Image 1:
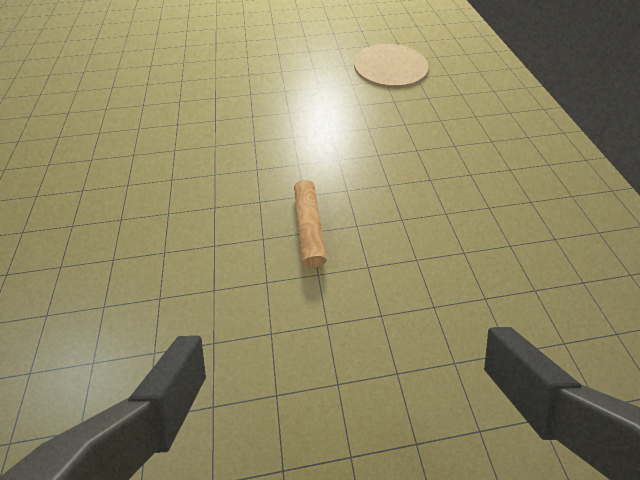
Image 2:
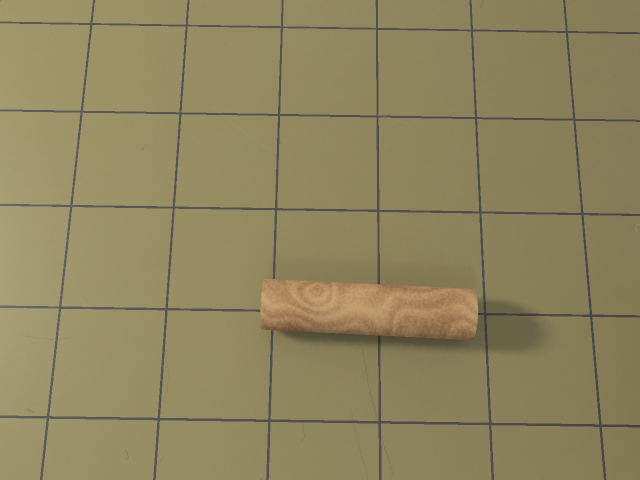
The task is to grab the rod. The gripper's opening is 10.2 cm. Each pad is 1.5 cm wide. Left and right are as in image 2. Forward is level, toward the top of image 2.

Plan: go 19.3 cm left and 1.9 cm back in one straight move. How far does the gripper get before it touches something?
All the way
